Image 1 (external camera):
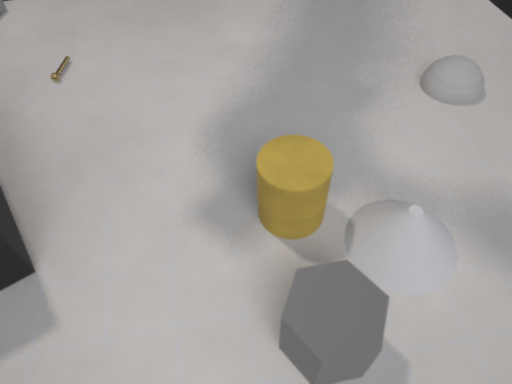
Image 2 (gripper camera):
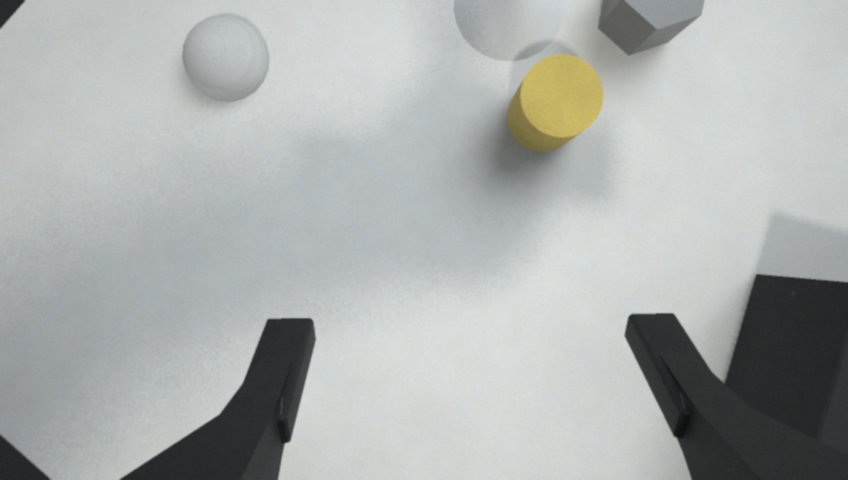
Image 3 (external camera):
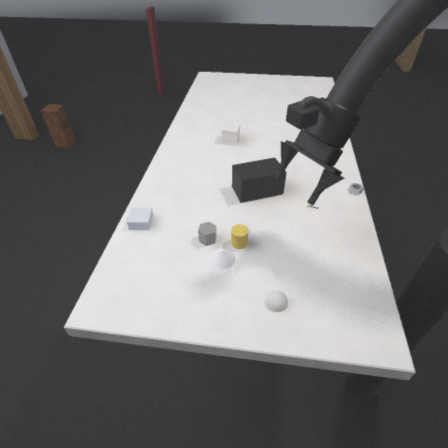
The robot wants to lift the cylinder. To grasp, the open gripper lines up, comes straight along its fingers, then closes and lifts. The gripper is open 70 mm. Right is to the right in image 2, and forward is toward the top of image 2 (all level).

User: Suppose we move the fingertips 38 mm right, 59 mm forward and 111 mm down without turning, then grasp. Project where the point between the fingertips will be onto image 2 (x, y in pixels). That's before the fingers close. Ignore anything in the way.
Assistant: (538, 149)

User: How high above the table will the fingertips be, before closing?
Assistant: 8 mm

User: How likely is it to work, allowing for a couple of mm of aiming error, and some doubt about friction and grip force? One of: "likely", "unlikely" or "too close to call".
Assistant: unlikely

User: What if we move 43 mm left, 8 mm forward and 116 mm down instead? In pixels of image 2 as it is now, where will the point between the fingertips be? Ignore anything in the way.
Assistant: (349, 269)
